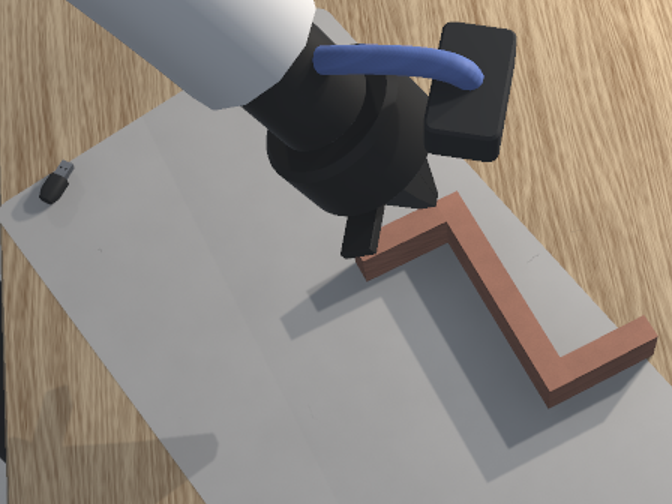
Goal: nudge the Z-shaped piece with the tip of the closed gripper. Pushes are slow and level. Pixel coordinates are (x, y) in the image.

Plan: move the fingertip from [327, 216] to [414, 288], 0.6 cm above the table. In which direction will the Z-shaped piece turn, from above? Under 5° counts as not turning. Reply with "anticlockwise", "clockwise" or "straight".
anticlockwise

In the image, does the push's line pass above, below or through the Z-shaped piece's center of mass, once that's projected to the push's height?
Below it

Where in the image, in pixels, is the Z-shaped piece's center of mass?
[501, 297]

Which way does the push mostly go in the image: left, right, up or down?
right
